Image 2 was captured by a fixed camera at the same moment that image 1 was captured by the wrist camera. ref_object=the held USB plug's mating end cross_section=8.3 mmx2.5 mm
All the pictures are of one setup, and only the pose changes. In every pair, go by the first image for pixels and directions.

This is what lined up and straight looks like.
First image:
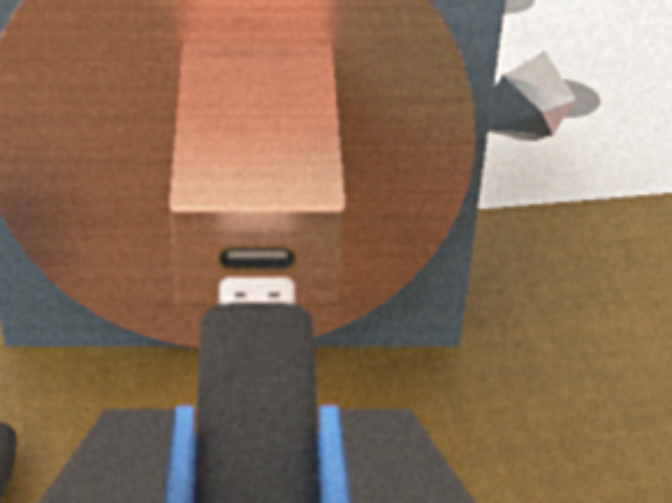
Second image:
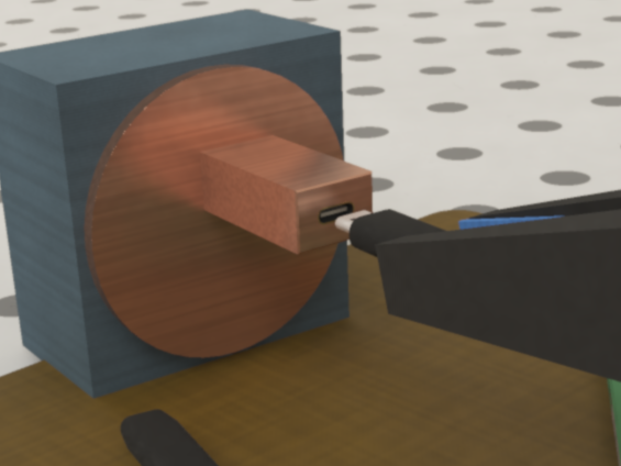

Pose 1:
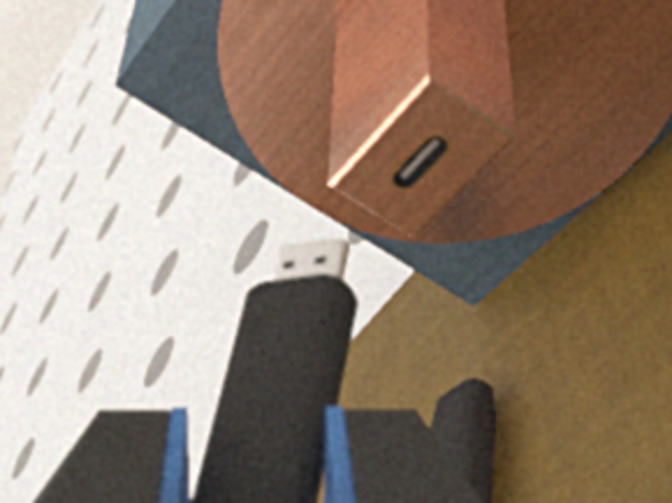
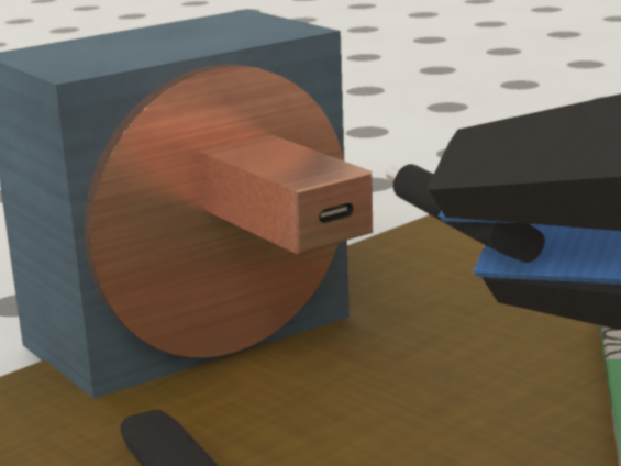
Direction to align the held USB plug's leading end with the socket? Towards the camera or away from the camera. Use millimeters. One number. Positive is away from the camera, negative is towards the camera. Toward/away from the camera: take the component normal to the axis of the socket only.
6.6
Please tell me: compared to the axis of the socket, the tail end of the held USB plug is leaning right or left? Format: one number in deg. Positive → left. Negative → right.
8
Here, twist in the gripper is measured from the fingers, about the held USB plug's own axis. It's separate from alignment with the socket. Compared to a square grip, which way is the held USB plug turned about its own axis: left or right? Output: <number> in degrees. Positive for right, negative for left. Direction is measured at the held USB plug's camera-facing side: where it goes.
-23

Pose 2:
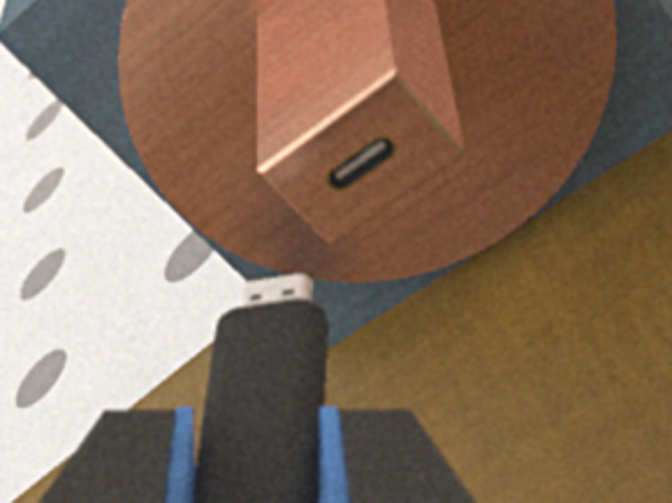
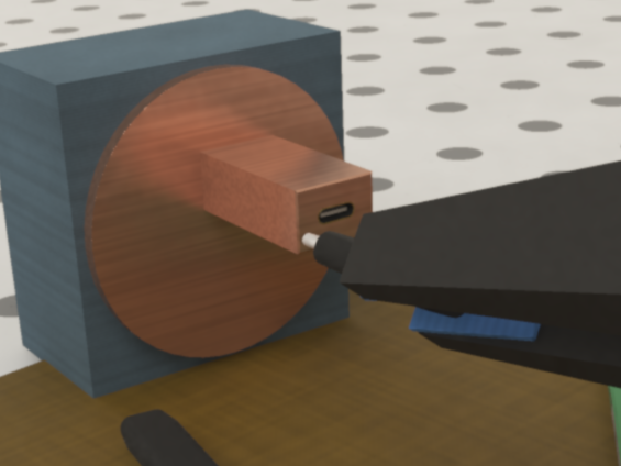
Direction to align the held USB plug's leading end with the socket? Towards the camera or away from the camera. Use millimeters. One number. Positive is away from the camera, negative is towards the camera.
-7.4
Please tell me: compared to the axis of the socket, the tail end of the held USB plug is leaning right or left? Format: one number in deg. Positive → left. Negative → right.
4
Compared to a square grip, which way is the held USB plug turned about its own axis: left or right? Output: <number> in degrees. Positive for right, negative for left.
-13

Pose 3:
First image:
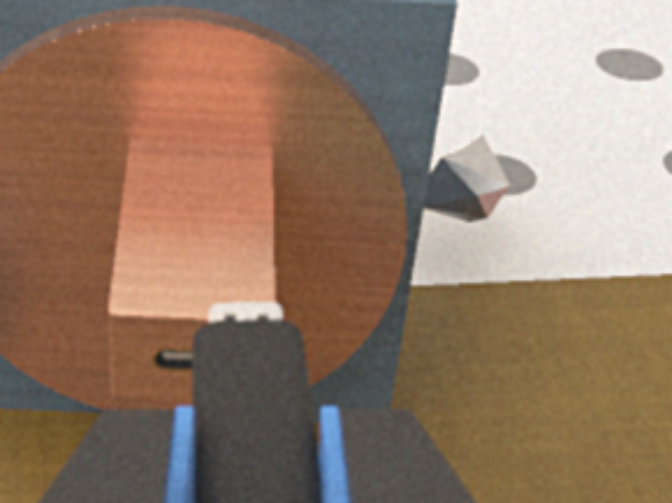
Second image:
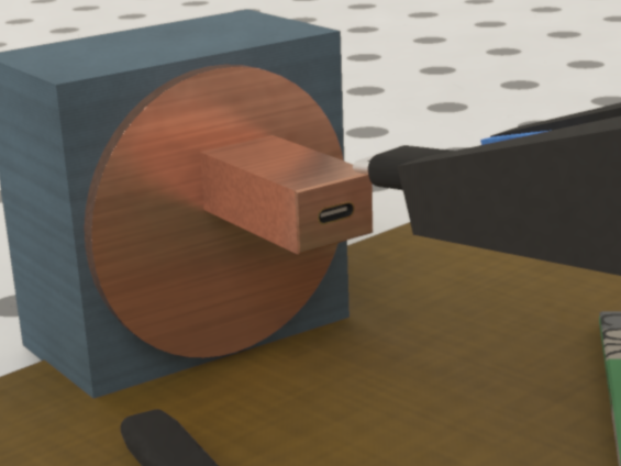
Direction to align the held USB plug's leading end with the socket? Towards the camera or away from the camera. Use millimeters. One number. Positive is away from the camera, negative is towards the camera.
10.1
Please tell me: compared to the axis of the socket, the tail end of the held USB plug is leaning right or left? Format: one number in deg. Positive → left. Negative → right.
-2
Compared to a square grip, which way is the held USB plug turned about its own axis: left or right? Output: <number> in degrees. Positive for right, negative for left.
0
